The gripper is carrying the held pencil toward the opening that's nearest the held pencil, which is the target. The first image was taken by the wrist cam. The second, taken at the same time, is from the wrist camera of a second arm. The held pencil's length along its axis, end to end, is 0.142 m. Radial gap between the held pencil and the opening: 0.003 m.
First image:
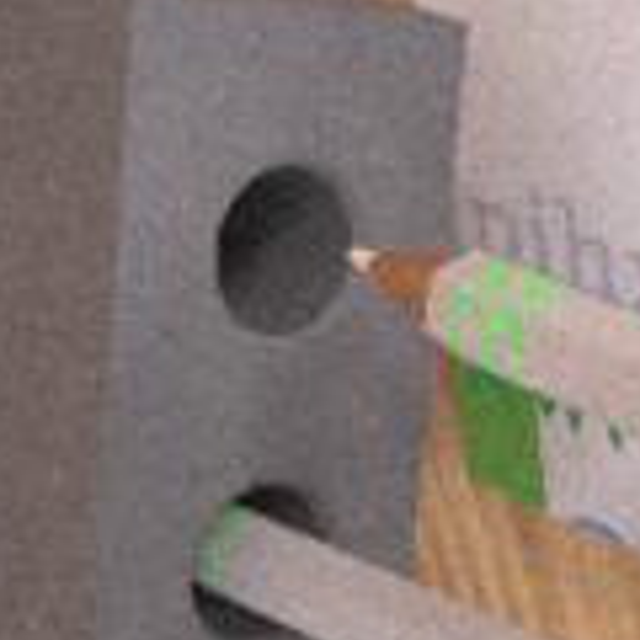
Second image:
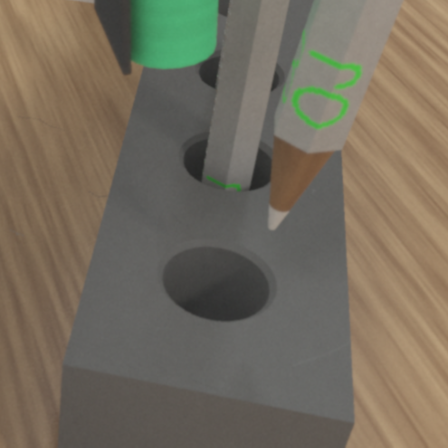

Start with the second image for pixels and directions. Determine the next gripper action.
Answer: Swing the held pencil's rear end 5° left, pivoting on its leading end. Move the held pencil 5.5 mm left and 2.8 mm away from the camera. Then slide it straight in.

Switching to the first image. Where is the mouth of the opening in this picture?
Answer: [291, 254]

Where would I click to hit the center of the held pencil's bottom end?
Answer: [352, 254]

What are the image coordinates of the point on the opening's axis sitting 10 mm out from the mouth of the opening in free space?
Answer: [370, 283]

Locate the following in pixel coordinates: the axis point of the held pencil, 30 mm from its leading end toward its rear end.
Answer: [590, 356]

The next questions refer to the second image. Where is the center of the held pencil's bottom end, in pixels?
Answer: [271, 227]

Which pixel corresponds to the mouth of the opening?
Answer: [216, 278]

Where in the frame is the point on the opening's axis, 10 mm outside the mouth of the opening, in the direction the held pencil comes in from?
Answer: [227, 224]

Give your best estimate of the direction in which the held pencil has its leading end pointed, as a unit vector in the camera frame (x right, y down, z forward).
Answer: [-0.09, 0.77, 0.63]

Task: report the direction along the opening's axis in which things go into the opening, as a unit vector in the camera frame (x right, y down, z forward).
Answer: [0.00, 0.78, 0.62]

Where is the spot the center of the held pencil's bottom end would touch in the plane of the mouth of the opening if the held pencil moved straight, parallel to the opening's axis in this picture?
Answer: [253, 301]

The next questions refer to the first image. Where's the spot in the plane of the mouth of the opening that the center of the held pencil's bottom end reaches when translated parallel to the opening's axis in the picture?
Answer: [245, 215]
